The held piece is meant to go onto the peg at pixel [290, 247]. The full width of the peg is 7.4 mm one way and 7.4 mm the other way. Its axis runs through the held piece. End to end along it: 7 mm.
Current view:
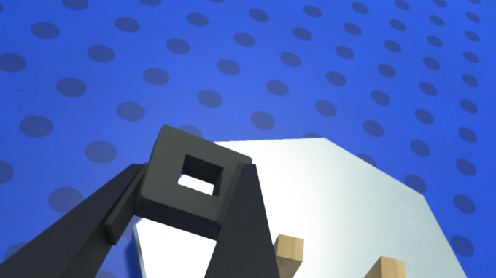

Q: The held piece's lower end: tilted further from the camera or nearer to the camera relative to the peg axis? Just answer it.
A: Nearer
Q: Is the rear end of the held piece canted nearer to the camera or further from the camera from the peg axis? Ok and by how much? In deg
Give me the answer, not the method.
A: 5° further
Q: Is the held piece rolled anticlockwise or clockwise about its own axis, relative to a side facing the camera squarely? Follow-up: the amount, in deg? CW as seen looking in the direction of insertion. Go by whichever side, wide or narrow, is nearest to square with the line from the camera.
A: 12° anticlockwise
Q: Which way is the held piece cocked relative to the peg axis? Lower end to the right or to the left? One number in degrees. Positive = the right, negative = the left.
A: -9
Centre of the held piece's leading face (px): [191, 193]
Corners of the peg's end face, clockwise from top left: [278, 233], [304, 238], [303, 261], [276, 255]
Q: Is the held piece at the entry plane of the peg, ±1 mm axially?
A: No
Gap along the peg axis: 13.7 mm
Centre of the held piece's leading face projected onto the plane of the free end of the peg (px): [183, 224]
